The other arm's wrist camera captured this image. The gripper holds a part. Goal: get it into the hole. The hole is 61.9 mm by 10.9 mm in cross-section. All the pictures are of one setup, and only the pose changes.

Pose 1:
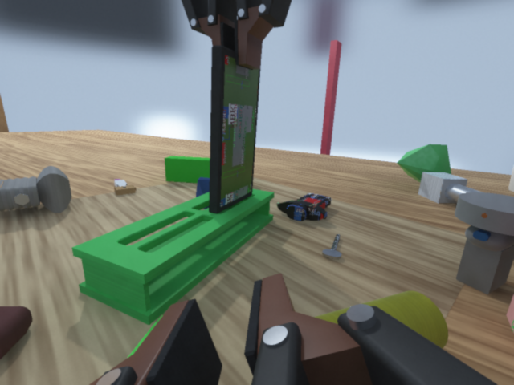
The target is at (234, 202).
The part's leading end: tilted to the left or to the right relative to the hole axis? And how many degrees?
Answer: 2° left
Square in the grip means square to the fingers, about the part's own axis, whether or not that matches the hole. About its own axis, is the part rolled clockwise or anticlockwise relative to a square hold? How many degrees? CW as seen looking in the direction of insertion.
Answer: 0°
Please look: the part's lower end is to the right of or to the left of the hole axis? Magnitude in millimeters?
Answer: 1 mm left
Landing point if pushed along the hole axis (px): (232, 203)

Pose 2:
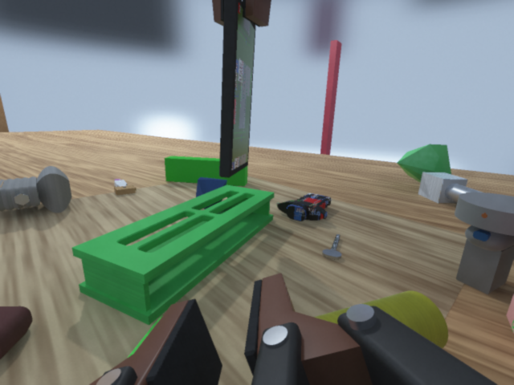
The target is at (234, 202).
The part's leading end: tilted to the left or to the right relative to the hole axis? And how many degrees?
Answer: 2° left
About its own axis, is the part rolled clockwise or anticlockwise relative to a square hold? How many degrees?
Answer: 17° anticlockwise
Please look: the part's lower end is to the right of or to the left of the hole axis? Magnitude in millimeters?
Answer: 1 mm right
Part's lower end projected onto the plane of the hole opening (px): (235, 205)

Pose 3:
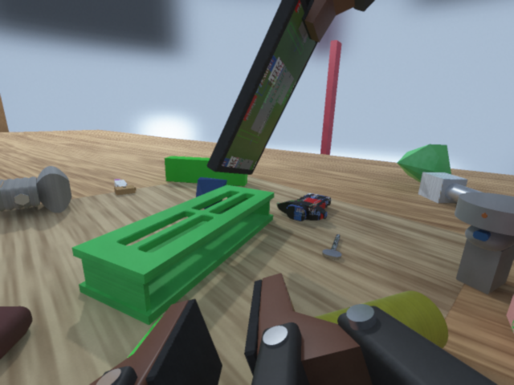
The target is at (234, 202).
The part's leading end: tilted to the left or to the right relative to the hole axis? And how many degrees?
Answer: 25° left
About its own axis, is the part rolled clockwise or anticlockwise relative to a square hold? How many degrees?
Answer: 0°
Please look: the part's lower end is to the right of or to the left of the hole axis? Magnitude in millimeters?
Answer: 2 mm left
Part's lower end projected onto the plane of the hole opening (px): (231, 213)

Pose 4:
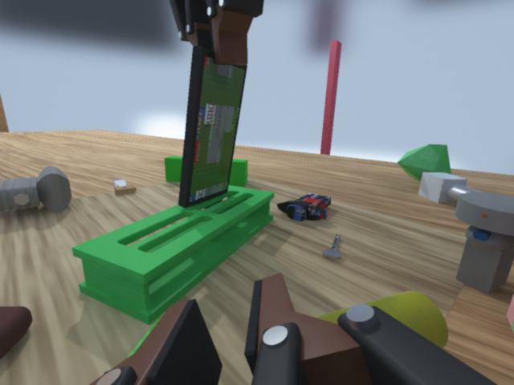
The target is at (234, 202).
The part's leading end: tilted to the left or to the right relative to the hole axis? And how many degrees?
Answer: 8° left
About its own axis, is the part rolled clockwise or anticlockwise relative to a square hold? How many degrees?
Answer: 24° anticlockwise
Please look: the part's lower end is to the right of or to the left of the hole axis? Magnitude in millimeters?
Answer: 26 mm left
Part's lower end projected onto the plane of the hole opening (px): (205, 200)

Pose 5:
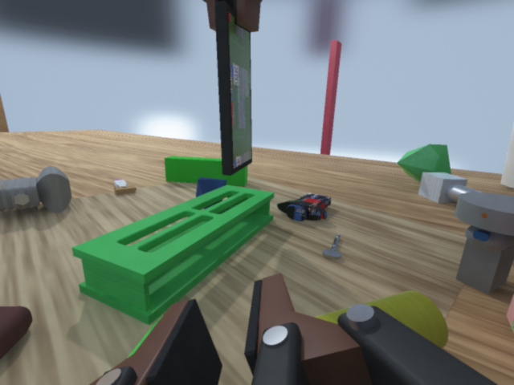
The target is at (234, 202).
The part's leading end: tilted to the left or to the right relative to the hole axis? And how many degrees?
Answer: 2° right
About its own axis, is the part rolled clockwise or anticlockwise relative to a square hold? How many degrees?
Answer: 12° anticlockwise
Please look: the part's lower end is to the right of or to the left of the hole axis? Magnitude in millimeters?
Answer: 4 mm right
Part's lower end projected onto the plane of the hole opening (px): (238, 200)

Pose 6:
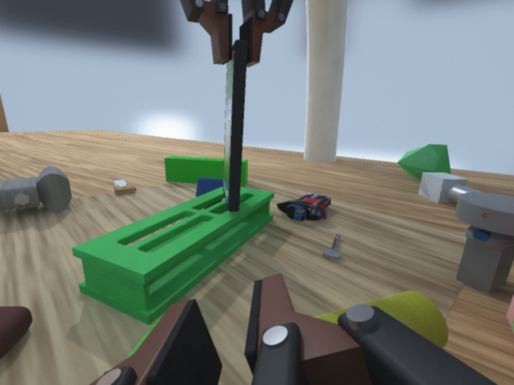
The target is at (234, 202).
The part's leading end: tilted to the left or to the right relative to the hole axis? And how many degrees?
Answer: 2° left
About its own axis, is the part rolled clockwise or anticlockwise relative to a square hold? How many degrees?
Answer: 10° clockwise
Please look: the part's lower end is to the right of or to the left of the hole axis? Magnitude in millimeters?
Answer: 4 mm left
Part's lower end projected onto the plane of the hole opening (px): (230, 204)
